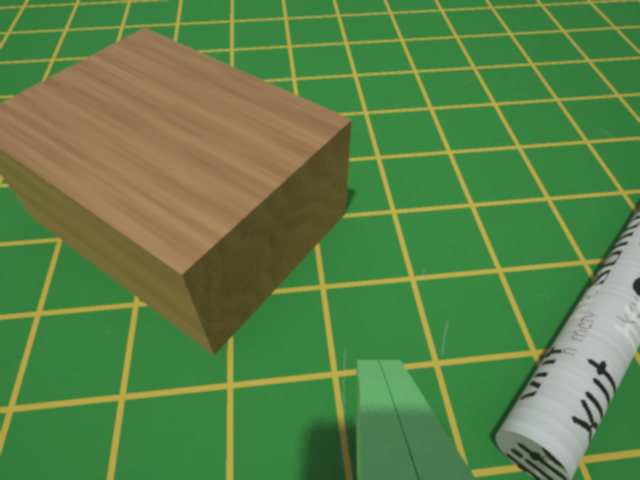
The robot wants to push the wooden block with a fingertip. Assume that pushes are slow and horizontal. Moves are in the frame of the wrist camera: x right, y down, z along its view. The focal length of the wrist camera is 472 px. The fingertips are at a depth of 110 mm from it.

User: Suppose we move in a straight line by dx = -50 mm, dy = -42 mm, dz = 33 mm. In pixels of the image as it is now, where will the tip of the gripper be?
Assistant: (197, 213)

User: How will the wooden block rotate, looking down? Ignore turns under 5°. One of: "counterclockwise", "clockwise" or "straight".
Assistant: straight

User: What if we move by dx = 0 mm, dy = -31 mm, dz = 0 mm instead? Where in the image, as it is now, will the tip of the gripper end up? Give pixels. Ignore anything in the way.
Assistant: (376, 256)

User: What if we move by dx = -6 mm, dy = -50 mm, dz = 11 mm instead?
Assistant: (347, 179)

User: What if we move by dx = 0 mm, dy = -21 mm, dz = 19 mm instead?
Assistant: (368, 290)
